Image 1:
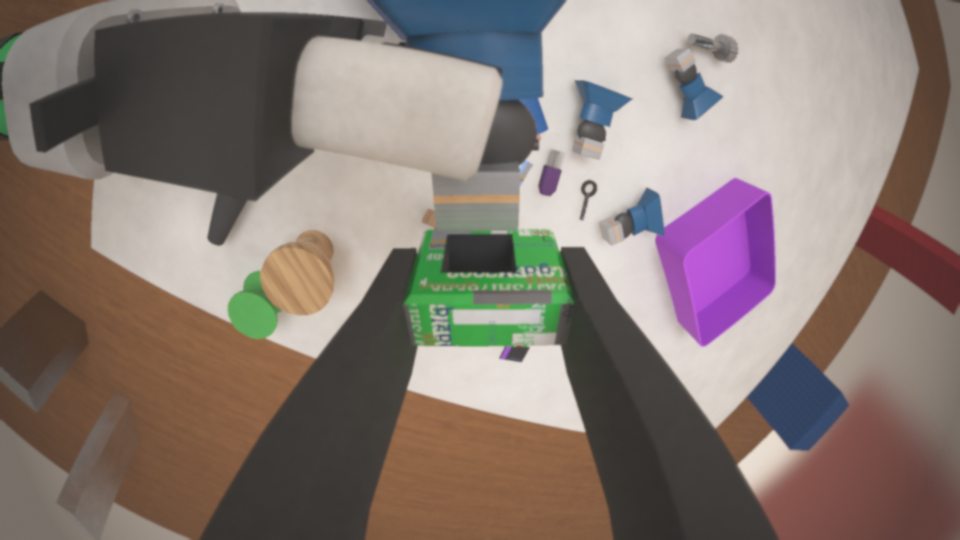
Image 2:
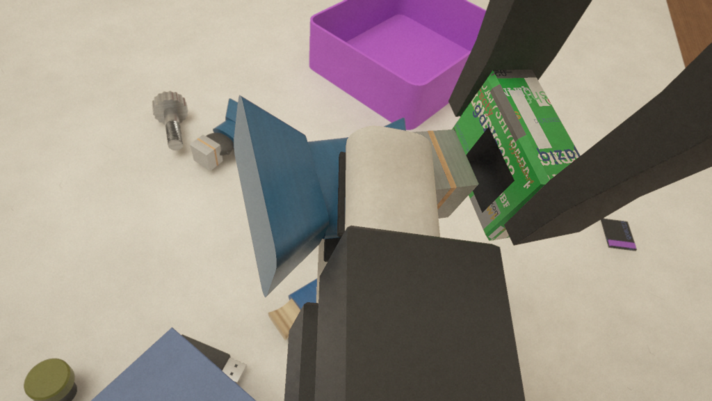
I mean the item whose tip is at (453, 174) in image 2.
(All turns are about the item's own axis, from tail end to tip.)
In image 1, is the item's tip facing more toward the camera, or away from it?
away
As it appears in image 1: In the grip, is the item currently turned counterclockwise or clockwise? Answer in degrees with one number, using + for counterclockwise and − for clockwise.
0.0
